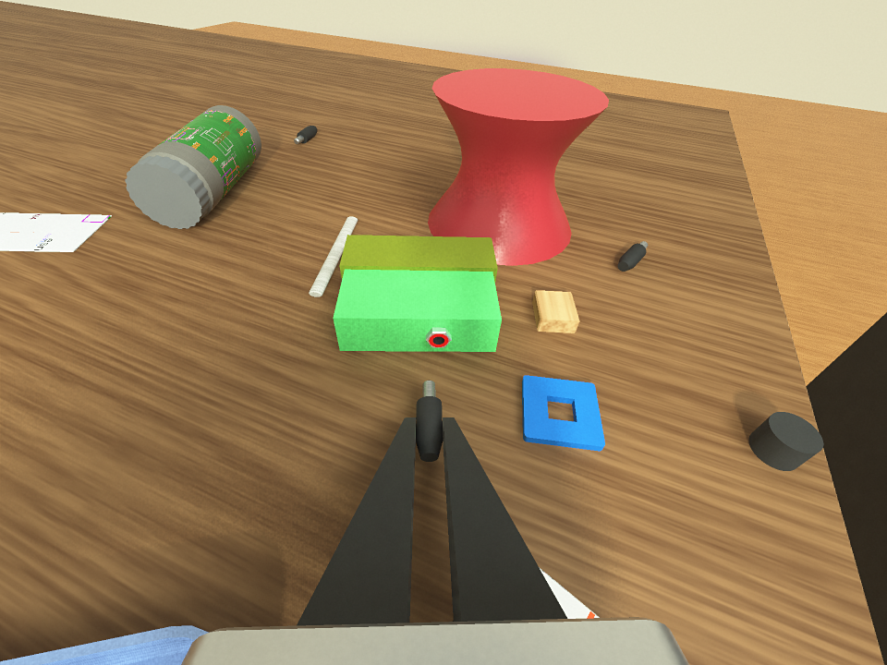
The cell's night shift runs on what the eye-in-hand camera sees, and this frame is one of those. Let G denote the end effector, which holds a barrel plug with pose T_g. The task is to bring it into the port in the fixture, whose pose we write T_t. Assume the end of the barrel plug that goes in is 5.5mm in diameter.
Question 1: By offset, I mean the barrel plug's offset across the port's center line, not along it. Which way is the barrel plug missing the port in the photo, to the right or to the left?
It's missing it to the left.
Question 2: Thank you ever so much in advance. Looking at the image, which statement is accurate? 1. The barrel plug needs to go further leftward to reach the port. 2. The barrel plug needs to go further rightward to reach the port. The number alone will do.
2
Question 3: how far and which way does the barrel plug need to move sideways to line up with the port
4.7 mm right
